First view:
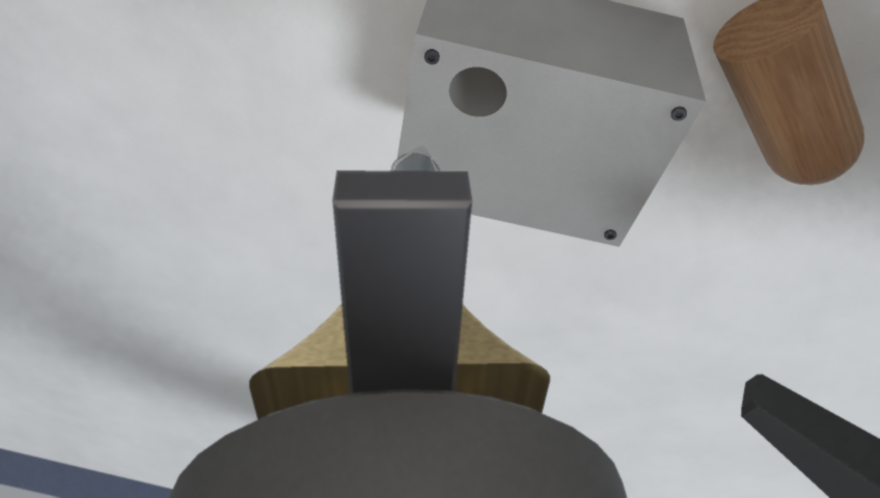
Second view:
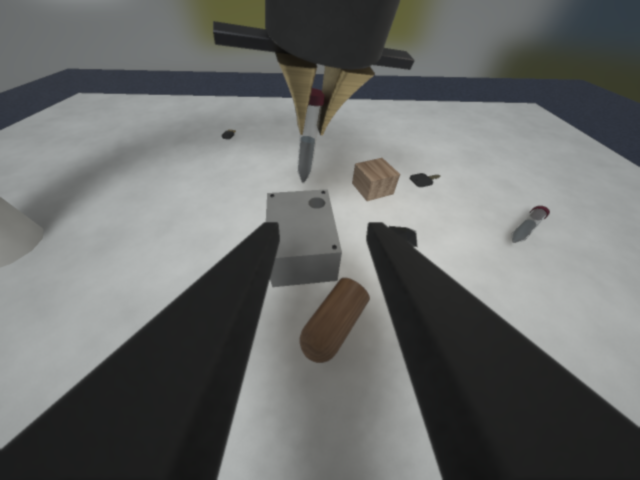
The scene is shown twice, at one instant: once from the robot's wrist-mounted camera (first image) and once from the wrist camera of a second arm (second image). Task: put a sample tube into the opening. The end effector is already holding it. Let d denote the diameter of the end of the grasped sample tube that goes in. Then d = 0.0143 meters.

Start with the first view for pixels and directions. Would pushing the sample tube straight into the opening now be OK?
Not yet. Tilt the sample tube's tail end 7.8° away from the camera, pivoting on its tip. Move the sample tube 0.0124 m right and 0.0121 m toward the camera. Then guide it straight in.
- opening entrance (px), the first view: x=477, y=92
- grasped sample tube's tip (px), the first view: x=422, y=150
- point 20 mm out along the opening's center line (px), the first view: x=470, y=134
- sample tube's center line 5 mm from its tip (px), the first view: x=419, y=160
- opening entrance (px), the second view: x=316, y=202
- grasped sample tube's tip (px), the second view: x=303, y=182
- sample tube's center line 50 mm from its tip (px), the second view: x=308, y=130
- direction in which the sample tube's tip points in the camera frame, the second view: [-0.15, 0.66, 0.74]
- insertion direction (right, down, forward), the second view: [-0.01, 0.65, 0.76]
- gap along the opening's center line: 0.0166 m
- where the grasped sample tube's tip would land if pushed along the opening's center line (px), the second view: x=303, y=195
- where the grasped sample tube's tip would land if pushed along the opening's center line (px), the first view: x=430, y=116
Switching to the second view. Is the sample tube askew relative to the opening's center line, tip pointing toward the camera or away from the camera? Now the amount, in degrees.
toward, 0.8°
